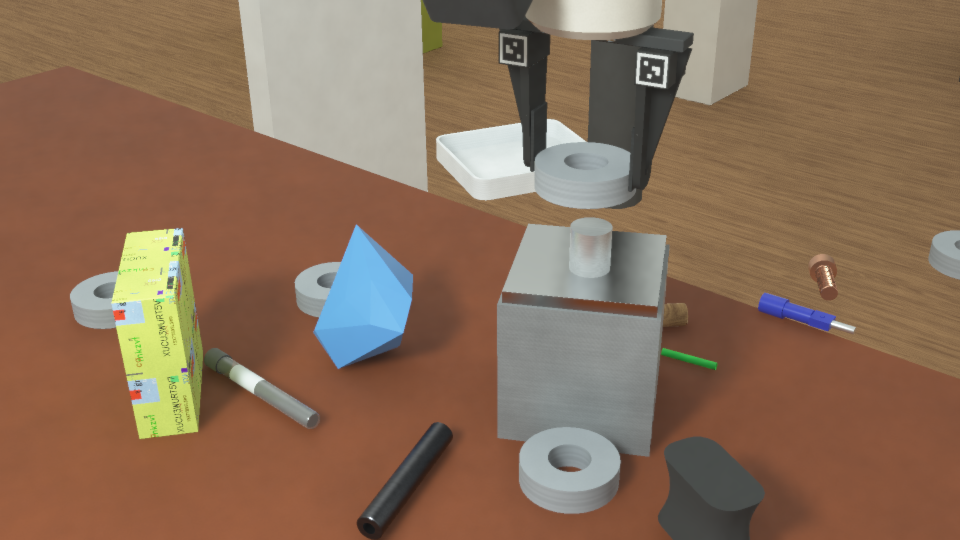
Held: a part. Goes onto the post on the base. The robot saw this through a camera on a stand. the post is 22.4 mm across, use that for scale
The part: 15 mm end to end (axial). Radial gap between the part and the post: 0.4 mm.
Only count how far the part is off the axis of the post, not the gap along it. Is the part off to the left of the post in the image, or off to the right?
It's off to the left.
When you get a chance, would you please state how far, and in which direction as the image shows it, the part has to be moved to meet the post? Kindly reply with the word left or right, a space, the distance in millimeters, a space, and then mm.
right 4.3 mm
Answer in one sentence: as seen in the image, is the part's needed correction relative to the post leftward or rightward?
Its needed correction is rightward.
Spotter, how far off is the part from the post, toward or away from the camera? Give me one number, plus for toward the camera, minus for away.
-2.8 mm
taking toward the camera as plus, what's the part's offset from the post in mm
-2.8 mm
